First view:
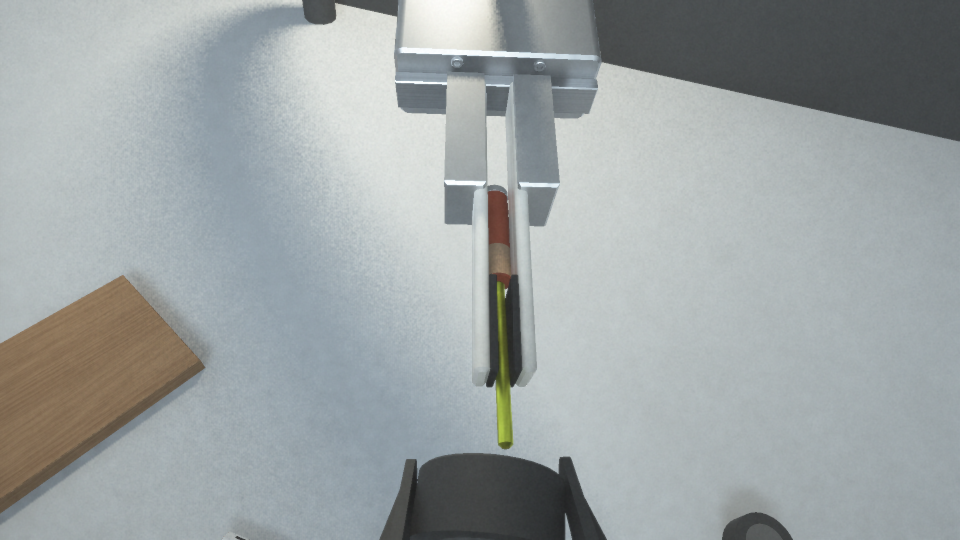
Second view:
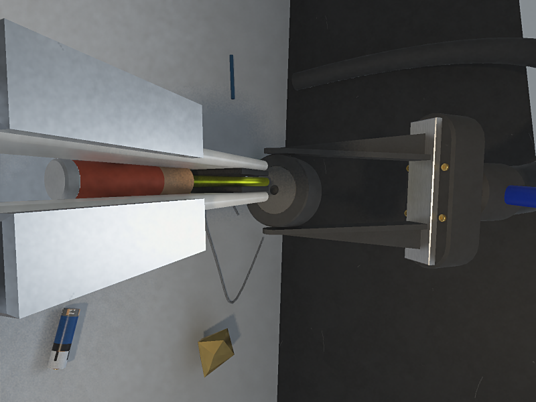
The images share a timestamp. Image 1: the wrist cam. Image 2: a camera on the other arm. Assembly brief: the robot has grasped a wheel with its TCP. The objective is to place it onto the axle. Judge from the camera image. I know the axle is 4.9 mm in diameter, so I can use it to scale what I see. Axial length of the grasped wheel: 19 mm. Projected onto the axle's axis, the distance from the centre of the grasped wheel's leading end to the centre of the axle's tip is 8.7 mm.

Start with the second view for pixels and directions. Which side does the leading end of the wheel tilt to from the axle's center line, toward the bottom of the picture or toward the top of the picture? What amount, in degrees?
6° up
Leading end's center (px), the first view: (491, 477)
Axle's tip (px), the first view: (505, 447)
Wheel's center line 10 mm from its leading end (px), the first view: (488, 513)
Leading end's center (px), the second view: (274, 189)
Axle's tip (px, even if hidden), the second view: (266, 181)
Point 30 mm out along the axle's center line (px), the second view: (291, 182)
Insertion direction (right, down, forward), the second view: [-0.52, 0.05, -0.85]
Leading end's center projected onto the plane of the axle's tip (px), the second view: (266, 190)
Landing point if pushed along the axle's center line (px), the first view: (490, 448)

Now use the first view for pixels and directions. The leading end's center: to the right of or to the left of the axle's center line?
Left

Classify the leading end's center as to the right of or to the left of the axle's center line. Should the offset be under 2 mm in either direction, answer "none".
Left
